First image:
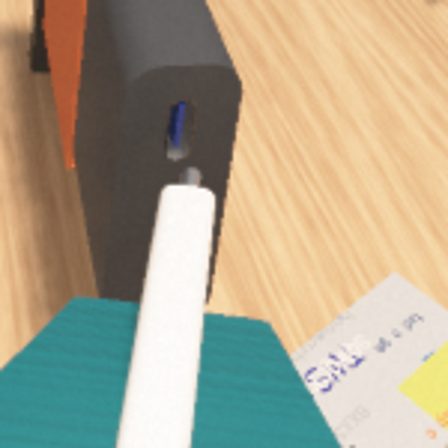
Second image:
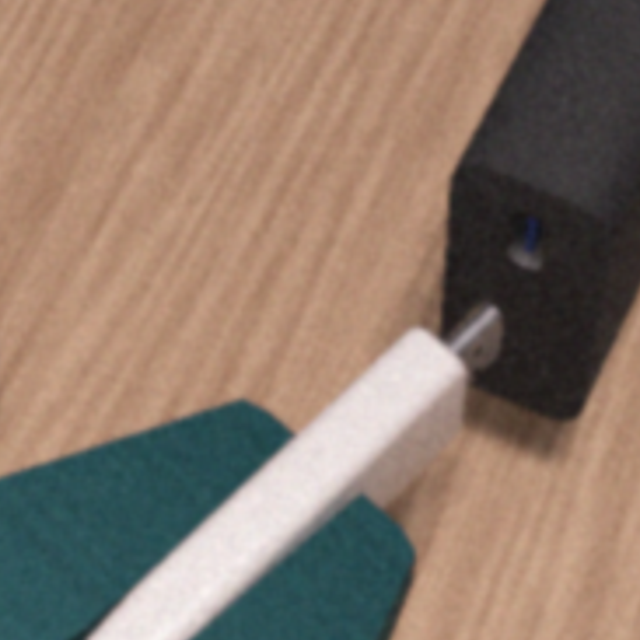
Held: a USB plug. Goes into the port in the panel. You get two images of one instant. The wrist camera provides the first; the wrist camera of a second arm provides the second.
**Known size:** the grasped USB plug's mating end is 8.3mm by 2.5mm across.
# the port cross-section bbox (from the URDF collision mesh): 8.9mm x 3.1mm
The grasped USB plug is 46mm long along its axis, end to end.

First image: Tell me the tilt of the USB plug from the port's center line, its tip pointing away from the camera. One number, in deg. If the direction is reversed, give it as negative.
+8

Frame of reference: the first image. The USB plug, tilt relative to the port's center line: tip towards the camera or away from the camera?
Away

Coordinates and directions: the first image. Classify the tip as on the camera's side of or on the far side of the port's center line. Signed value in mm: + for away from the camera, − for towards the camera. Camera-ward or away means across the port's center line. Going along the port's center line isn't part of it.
+3.9

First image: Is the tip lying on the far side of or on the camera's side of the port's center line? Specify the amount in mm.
3.9 mm to the far side

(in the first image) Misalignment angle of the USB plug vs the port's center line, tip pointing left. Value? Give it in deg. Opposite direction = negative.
-16

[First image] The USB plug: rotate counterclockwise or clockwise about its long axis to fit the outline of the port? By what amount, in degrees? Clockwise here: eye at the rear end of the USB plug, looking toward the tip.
0°
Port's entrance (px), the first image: (180, 130)
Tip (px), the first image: (188, 194)
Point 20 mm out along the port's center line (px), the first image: (217, 244)
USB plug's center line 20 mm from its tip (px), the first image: (170, 321)
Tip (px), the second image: (491, 327)
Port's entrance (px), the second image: (527, 241)
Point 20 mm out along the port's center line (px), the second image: (432, 428)
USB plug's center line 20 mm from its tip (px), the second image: (335, 478)
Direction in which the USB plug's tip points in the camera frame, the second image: [0.69, -0.59, 0.42]
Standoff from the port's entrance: 7.1 mm
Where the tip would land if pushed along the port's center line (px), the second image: (524, 264)
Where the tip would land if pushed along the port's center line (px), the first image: (176, 157)
